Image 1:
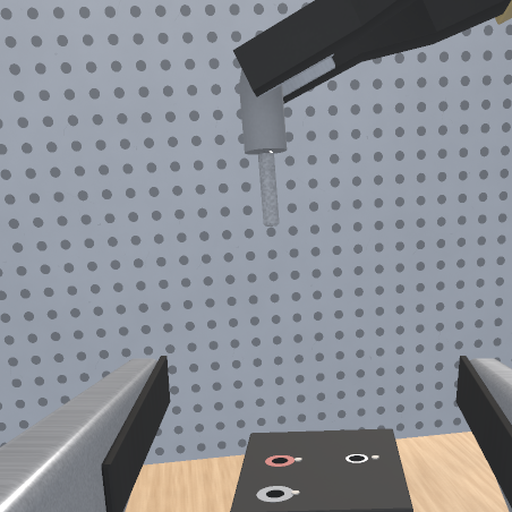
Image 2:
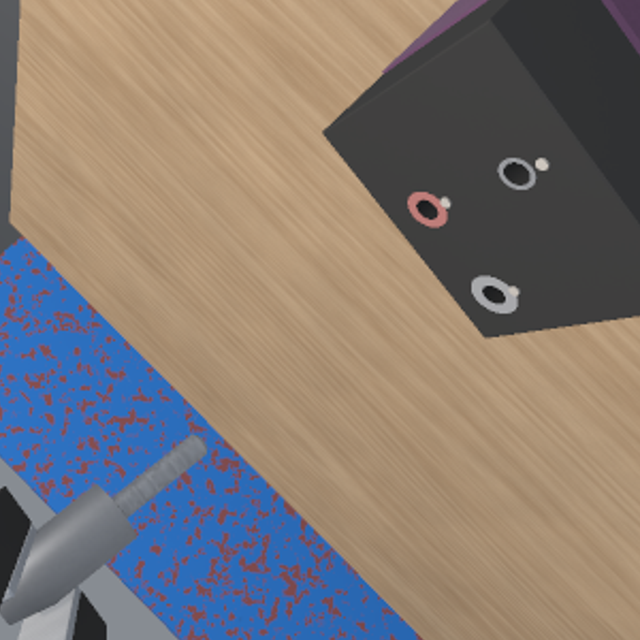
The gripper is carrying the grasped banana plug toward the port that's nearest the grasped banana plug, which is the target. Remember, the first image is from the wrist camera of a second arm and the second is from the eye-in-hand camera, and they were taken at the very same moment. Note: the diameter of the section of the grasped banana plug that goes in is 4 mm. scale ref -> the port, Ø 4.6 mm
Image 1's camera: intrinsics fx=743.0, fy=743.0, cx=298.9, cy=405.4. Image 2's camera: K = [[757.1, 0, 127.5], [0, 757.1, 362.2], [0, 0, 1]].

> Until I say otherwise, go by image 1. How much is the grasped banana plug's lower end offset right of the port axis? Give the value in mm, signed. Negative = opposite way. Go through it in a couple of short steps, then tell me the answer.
Tip at [271, 226], port at [279, 460]
Gap along the axis ≈ 63.6 mm
Pushed straight in, it lands at [284, 459]
Its miss has a component of 4.7 px right
Scale that way ≈ 3.59 px/mm
Offset = 4.7 / 3.59 = 1.3 mm
=> +1.3
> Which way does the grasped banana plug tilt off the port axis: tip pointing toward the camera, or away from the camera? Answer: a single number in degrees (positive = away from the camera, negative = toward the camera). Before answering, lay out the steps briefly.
If it were straight, the grasped banana plug would be seen about 85° from end-on
It's seen about 93° from end-on
Its back end leans 93 - 85 = 8° away from the camera, so its tip points toward the camera
=> -8
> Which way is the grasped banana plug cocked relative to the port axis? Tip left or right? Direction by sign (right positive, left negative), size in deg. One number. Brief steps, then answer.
Tip at [271, 226]
30 mm back along its center line: [261, 100]
If it were straight, that would be at [264, 97]
The difference has a component of 2.8 px left
At about 4.13 px/mm, that's 2.8 / 4.13 = 0.7 mm
Its back end leans asin(0.7 / 30) = 1° that way, so its tip points right
=> +1
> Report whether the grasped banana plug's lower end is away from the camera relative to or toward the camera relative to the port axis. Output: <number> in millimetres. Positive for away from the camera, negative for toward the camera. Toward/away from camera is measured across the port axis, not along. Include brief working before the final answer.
Image 1: tip at [271, 226], port at [279, 460]
Image 2: tip at [201, 442], port at [427, 209]
Let g be the gap along the axis, d the offset away from image 1's camera, and s the offset to the right in image 1
s ≈ 1.3 mm
In image 1 it looks 59.1 mm out along the axis: 0.92 g + 0.39 d = 59.1
In image 2 it looks -0.7 mm across the axis (right is positive): -0.97 d + 0.23 s = -0.7
Solving: g = 63.8 mm, d = 1.0 mm
=> +1.0
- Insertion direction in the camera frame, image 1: [0.04, 0.95, 0.32]
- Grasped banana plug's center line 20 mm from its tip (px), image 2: [105, 518]
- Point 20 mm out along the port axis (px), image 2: [362, 277]
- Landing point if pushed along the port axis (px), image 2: [428, 203]
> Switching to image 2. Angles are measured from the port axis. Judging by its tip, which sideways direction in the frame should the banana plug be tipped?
Left
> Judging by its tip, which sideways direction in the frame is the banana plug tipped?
Right
